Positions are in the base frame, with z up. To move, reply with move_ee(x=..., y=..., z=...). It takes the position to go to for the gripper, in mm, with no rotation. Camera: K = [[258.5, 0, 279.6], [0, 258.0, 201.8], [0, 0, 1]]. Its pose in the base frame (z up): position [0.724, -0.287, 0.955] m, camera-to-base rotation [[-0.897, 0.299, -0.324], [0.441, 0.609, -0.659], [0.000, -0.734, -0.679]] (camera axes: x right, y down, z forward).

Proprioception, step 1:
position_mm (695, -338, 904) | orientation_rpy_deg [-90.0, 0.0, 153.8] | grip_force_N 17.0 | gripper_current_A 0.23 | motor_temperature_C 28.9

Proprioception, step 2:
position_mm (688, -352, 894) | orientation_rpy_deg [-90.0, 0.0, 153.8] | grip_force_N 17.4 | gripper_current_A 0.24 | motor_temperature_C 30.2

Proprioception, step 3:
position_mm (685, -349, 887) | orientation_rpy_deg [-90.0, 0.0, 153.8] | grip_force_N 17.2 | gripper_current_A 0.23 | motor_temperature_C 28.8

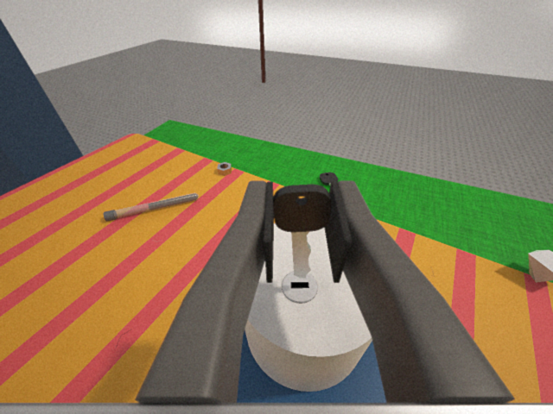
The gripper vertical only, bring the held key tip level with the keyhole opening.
move_ee(x=685, y=-349, z=876)
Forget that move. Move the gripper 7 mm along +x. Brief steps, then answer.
Now at (685, -349, 887)
Move by (7, 0, 0)
x: 685 + 7 = 692
y: -349 + 0 = -349
z: 887 + 0 = 887
Answer: move_ee(x=692, y=-349, z=887)
